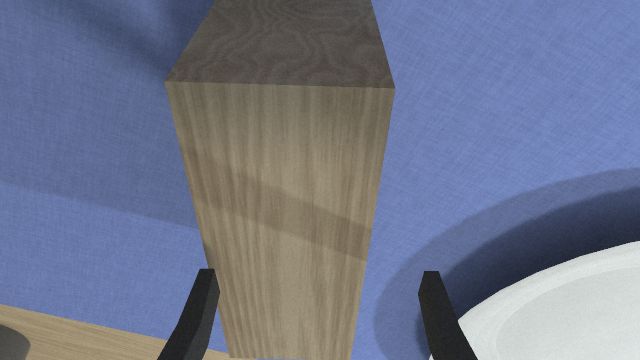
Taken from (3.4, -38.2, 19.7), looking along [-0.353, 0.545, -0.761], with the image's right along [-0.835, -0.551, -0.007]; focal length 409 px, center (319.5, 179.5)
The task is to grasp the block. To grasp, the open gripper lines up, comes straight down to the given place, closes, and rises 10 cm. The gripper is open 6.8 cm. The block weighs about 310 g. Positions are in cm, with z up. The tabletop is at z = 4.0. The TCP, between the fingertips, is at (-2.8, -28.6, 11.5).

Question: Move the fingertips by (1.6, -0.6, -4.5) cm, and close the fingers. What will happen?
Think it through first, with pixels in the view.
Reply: Open fingertips: (208, 165) and (379, 167)
Their height above the table: 3.1 cm
Way in: clear.
The fingers overlap it by 3.8 cm from their tips.
Width at the pads: 5.4 cm
Once gripped, the pads press on it head-on.
Weight: about 310 g
Center of mass: (292, 197), 1.3 cm horizontally from the middle of where it's gripped
The pads can hold that.
Answer: It's held firmly, and lifts cleanly.

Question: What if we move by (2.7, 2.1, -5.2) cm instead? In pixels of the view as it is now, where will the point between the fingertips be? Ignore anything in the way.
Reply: (242, 185)

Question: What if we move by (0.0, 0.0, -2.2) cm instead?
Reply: (319, 232)

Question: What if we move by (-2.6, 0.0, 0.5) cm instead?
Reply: (382, 318)

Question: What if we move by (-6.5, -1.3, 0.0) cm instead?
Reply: (483, 323)
